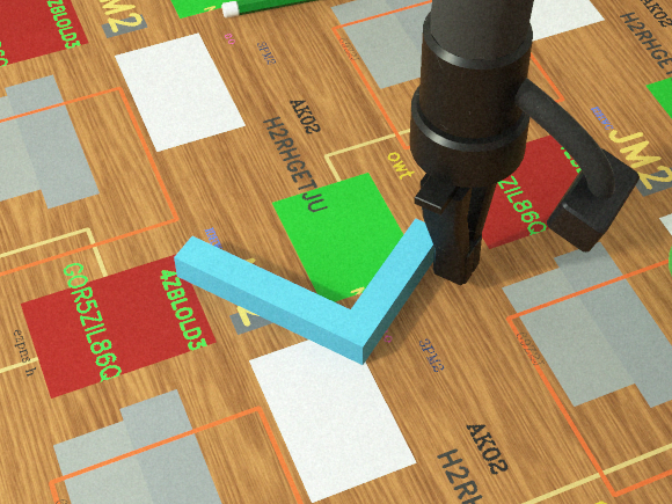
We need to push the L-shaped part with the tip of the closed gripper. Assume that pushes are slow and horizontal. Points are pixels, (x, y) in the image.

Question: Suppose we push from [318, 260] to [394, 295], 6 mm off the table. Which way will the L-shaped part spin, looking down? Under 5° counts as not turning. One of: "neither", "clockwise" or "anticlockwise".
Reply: clockwise
